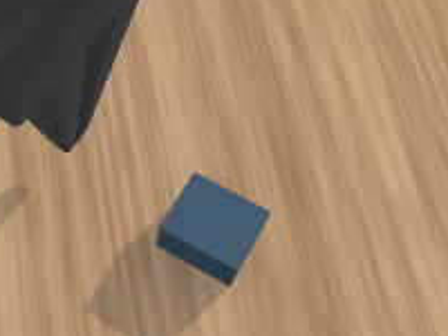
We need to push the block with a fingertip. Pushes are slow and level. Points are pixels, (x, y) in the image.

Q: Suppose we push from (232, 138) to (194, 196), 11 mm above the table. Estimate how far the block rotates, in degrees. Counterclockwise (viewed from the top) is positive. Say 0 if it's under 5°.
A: 29
